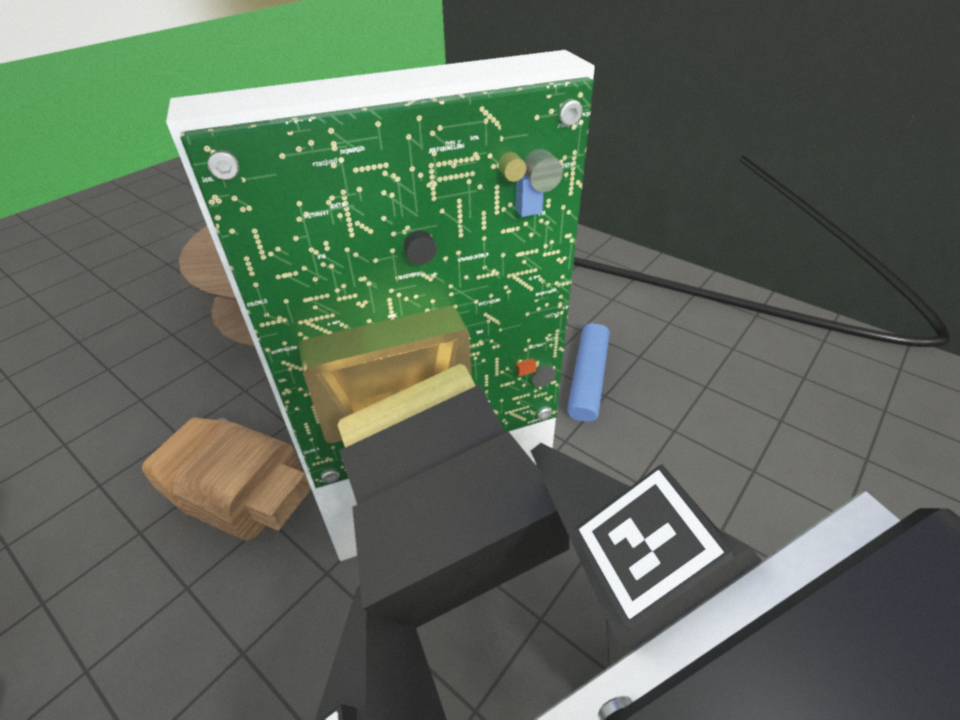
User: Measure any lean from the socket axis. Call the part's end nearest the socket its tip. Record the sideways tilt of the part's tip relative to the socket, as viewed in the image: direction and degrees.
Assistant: Left, 3°
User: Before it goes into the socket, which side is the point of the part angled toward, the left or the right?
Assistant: It's angled toward the left.
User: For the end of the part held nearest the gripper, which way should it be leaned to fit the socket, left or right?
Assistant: left
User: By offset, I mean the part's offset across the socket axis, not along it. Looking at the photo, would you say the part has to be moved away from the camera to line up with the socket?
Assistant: No
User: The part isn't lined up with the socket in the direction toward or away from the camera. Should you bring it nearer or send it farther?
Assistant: Nearer
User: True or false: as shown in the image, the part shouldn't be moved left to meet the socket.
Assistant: False
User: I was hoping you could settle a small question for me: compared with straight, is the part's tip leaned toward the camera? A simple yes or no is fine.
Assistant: Yes
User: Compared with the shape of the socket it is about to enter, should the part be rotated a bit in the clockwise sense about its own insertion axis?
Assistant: Yes
